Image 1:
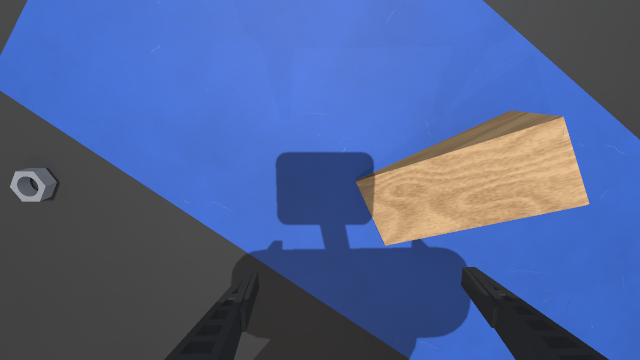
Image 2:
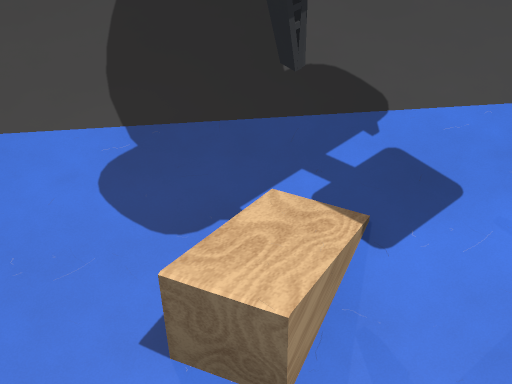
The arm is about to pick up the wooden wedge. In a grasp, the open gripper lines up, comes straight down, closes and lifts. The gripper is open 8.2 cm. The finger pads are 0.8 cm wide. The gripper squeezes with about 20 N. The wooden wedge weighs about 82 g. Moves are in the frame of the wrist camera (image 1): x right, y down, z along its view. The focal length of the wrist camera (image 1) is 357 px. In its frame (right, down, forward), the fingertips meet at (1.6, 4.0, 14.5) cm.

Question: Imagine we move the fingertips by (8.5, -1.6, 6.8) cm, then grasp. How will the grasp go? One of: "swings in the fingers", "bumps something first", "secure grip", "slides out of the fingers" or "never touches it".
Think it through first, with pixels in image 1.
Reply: Open fingertips: (420, 221) and (558, 219)
Their height above the table: 2.4 cm
Way in: clear.
The fingers overlap it by 1.0 cm from their tips.
They meet a corner or a slope.
That's too steep for friction to hold.
Answer: slides out of the fingers
